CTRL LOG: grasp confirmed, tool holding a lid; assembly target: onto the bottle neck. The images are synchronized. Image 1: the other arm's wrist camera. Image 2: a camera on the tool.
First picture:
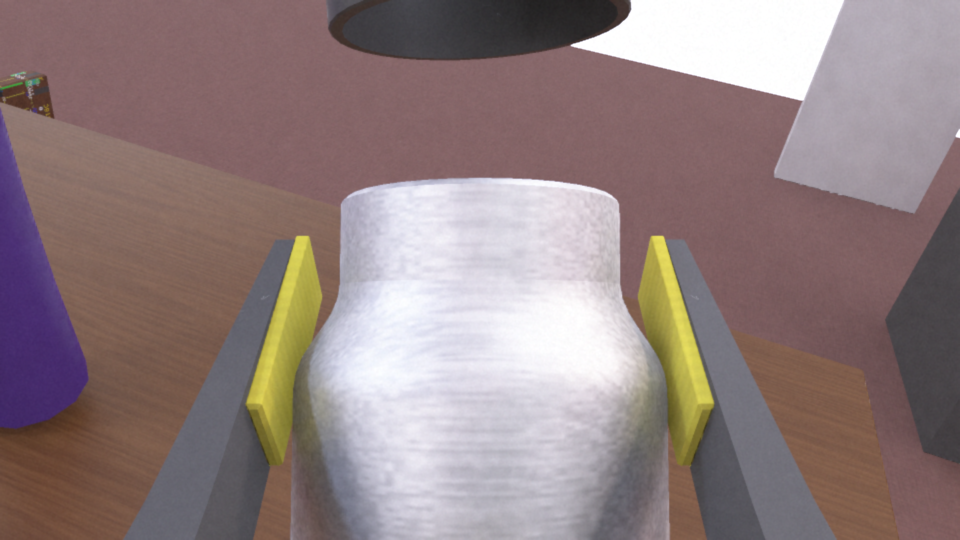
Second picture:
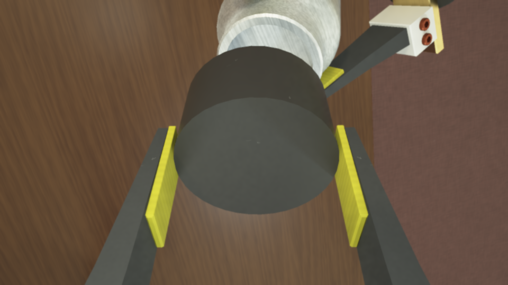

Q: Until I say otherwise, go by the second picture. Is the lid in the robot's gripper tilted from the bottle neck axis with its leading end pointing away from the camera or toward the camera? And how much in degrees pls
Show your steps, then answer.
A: Leading end at (256, 108)
20 mm back along its center line: (256, 150)
If it were straight, that would be at (244, 150)
The difference has a component of 2.0 px toward the camera
At about 2.5 px/mm, that's 2.0 / 2.5 = 0.8 mm
Its tail end leans asin(0.8 / 20) = 2° that way, so its leading end points away from the camera
=> 2 deg away
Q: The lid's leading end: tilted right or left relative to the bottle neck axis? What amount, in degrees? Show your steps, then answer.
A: Leading end at (256, 108)
20 mm back along its center line: (256, 150)
If it were straight, that would be at (244, 150)
The difference has a component of 11.3 px right
At about 3.52 px/mm, that's 11.3 / 3.52 = 3.2 mm
Its tail end leans asin(3.2 / 20) = 9° that way, so its leading end points left
=> 9 deg left
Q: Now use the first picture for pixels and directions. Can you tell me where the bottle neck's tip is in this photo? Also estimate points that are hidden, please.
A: (479, 203)
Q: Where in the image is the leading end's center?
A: (480, 28)
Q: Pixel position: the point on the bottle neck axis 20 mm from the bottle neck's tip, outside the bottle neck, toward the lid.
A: (479, 70)
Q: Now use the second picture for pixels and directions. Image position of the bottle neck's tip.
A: (268, 66)
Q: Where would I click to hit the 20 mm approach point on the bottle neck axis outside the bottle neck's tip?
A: (259, 97)
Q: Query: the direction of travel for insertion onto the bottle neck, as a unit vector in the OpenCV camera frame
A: [0.17, -0.66, 0.73]
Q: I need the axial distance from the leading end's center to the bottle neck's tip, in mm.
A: 26.4
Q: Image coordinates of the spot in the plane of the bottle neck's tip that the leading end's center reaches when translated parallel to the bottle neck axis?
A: (268, 66)
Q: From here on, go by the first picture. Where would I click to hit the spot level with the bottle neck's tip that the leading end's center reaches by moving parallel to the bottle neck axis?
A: (480, 203)
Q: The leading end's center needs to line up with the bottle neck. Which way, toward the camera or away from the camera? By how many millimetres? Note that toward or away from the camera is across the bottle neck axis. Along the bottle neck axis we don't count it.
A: 0.0 mm
